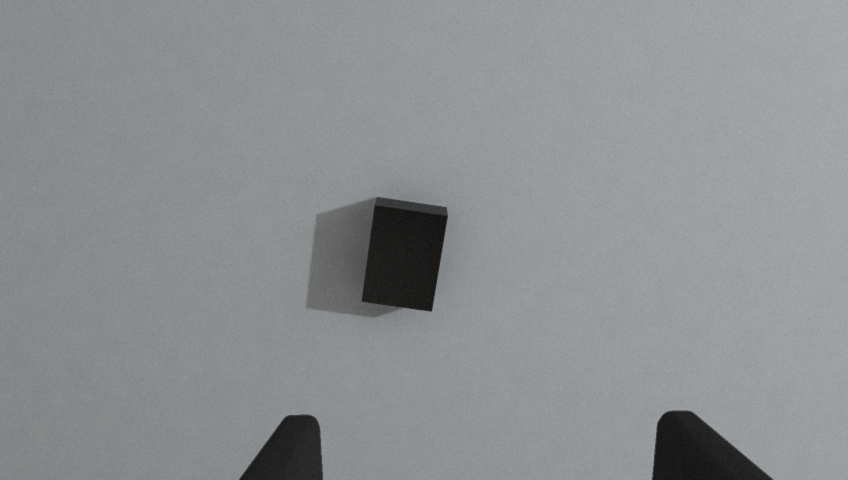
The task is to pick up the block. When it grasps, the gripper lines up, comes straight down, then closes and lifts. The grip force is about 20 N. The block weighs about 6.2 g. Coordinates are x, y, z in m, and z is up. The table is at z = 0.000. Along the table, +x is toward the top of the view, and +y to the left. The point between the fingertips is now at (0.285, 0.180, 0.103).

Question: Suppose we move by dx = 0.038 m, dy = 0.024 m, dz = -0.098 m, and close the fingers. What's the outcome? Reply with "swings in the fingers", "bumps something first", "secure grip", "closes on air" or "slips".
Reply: closes on air

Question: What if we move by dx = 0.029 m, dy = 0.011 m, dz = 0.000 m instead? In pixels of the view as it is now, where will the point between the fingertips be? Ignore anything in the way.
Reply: (425, 296)

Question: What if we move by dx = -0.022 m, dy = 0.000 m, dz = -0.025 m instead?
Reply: (474, 479)
